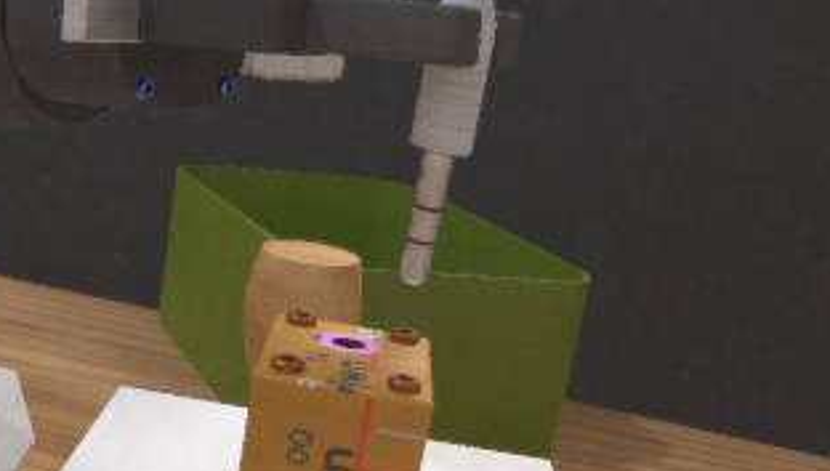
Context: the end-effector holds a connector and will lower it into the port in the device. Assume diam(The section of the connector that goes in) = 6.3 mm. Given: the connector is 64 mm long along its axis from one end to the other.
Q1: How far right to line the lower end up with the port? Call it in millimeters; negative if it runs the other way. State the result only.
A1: -10.7

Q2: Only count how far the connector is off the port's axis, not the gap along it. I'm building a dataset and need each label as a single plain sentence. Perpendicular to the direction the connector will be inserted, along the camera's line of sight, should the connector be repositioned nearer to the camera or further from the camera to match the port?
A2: It should be repositioned nearer to the camera.

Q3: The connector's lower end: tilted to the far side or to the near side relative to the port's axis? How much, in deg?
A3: 4° to the far side

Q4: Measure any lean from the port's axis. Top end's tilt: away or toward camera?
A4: toward

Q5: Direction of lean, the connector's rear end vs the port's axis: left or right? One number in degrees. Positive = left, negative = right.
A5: -2

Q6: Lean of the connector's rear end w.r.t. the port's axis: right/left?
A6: Right

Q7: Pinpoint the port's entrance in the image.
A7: (348, 343)

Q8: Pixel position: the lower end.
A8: (411, 280)

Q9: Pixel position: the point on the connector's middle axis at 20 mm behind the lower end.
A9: (431, 192)

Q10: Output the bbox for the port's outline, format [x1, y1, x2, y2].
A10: [331, 337, 365, 349]

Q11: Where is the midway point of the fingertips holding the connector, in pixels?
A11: (492, 39)

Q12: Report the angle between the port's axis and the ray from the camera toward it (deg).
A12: 74

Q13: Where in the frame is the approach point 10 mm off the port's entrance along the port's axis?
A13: (356, 294)

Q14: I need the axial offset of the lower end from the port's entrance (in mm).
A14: 8.2

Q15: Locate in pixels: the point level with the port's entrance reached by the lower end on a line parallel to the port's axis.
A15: (405, 317)
